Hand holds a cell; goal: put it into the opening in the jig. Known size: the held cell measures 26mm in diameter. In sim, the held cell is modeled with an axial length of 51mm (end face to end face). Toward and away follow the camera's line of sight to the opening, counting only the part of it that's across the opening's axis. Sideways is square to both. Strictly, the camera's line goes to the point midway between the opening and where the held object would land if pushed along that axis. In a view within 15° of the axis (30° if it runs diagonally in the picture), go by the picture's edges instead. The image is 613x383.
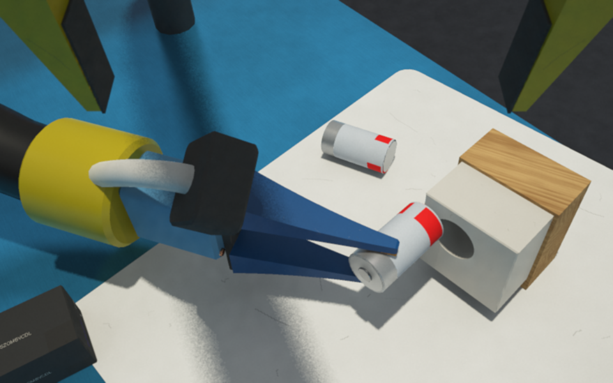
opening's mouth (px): (452, 239)
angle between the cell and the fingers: 62 degrees
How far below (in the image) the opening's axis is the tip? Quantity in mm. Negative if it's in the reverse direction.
-18.1
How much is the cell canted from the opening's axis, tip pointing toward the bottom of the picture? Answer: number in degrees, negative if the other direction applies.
0
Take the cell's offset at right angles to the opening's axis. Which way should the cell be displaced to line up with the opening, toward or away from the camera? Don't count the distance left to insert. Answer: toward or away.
toward
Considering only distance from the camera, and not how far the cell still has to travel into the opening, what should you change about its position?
Move it closer to the camera
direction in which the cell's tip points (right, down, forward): [0.72, -0.55, 0.42]
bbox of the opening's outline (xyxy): [432, 219, 474, 259]
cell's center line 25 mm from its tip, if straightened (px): (396, 246)
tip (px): (425, 220)
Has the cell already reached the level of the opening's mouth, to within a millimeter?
yes
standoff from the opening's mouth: 0.2 mm
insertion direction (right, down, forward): [0.72, -0.55, 0.42]
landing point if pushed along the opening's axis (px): (425, 219)
